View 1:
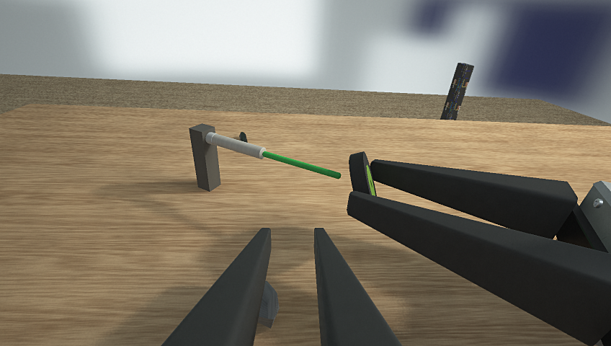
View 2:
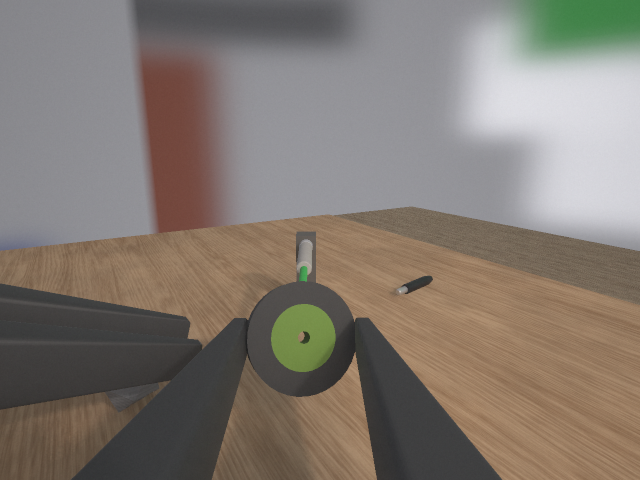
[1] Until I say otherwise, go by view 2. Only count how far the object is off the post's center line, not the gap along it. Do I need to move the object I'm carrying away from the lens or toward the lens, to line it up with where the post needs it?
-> I need to move it toward the lens.

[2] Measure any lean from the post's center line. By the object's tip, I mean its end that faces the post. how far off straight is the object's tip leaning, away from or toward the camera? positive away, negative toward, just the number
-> +25.5°

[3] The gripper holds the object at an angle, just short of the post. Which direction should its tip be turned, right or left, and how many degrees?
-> Right, 13.1 degrees
